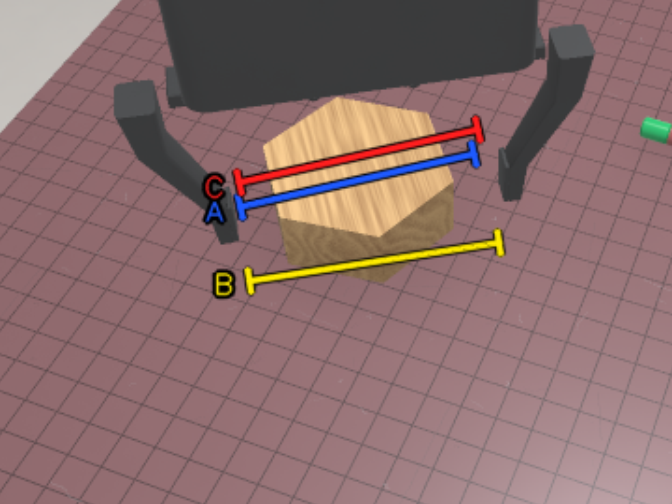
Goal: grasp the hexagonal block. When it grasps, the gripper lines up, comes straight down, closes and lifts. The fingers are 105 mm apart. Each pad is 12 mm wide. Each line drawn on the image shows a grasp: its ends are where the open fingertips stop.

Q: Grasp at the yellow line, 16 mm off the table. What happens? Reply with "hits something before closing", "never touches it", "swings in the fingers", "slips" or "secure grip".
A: slips
